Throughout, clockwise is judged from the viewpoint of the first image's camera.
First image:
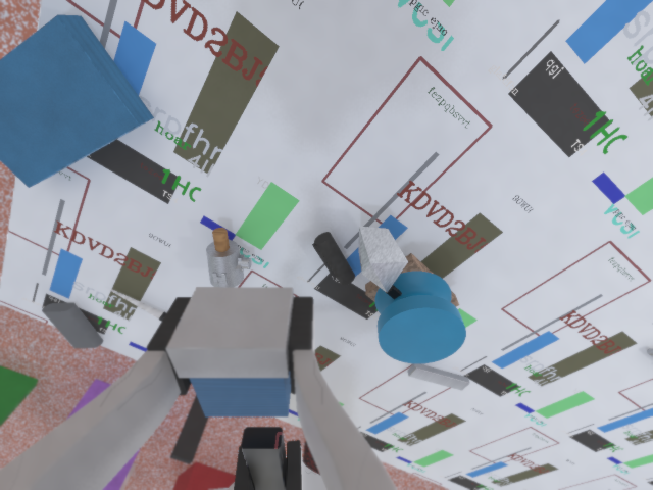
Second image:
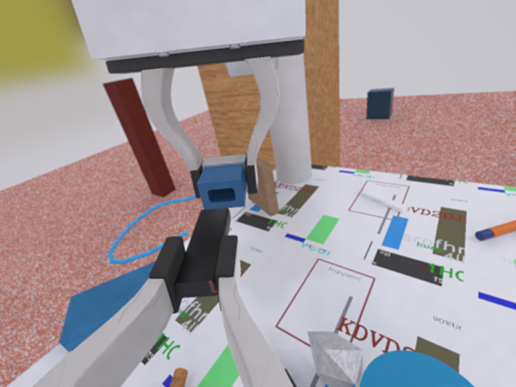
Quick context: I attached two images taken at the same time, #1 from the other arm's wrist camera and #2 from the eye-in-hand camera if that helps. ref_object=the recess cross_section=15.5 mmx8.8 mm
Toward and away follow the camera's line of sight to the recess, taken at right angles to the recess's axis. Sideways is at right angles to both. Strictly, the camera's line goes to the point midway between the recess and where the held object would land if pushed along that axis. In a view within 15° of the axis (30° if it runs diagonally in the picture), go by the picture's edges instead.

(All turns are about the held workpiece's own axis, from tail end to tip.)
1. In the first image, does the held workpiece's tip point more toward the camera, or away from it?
toward
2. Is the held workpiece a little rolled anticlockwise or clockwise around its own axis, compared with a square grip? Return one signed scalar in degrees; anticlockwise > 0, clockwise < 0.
-5
